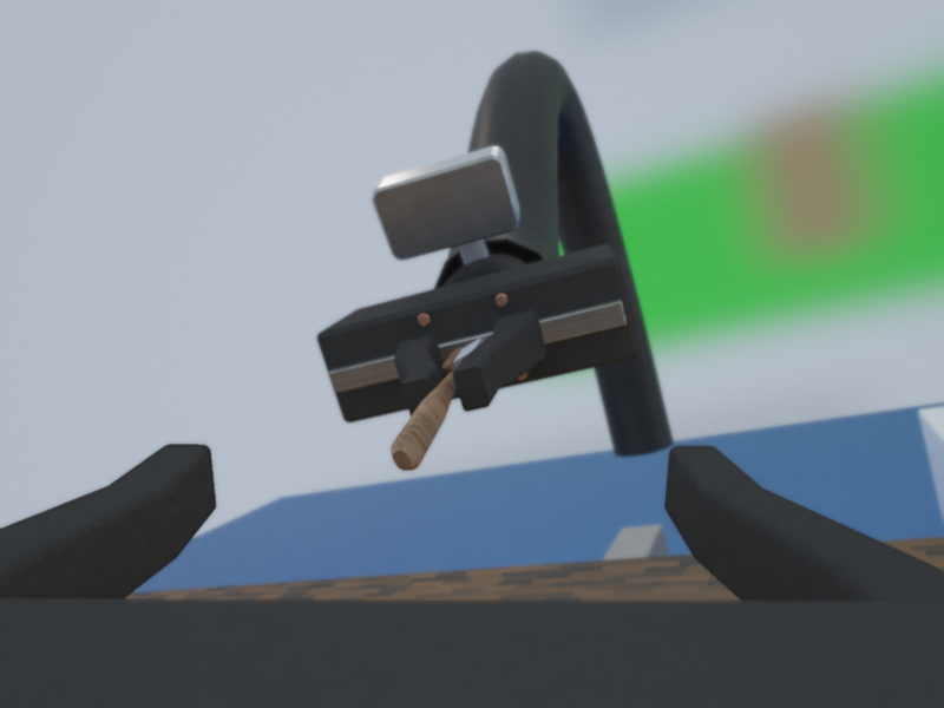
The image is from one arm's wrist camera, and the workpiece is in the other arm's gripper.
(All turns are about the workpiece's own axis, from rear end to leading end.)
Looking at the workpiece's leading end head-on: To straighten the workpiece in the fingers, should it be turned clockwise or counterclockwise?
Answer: clockwise

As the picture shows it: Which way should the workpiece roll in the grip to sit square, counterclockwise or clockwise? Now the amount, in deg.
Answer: 18 degrees clockwise

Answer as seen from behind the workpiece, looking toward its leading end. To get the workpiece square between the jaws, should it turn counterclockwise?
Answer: yes

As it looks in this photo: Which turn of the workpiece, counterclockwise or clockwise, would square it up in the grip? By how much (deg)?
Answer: 18 degrees clockwise
